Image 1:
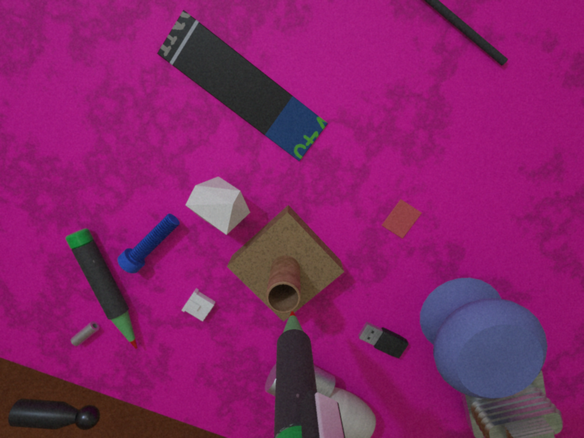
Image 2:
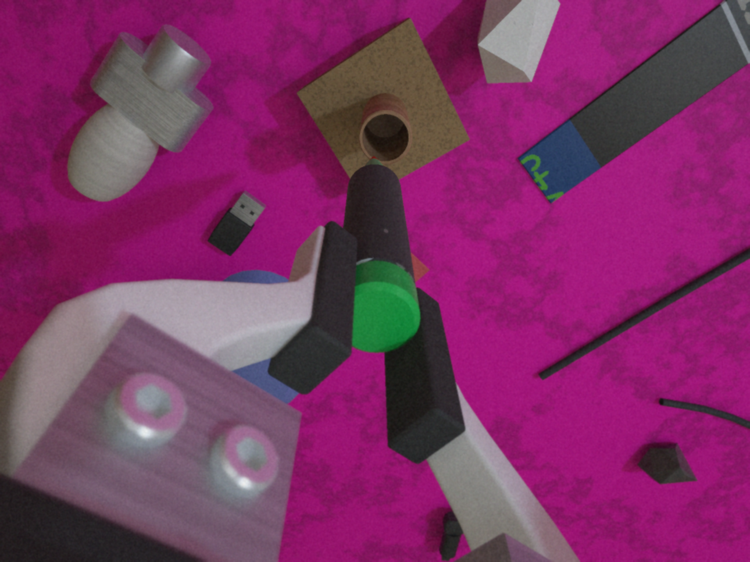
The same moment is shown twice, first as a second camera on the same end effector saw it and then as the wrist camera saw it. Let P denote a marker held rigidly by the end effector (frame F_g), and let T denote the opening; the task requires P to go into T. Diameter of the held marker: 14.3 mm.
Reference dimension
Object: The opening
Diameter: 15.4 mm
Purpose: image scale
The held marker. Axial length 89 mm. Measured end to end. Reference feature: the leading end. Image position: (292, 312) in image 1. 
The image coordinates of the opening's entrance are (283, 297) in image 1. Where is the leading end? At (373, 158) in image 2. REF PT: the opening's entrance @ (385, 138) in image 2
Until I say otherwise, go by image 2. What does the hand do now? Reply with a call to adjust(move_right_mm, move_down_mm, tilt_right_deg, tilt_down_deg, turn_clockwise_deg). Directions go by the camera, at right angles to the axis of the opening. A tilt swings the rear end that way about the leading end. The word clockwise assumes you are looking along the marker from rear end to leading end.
adjust(3.7, -4.2, -1, -2, 0)
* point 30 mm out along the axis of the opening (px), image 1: (280, 329)
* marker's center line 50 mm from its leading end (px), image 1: (295, 377)
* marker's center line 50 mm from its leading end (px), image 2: (374, 223)
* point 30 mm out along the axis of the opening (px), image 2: (386, 162)
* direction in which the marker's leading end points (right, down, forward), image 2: [0.00, -0.52, 0.86]
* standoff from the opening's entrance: 10 mm
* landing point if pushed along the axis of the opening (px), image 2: (374, 150)
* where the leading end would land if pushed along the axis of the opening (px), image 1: (292, 302)
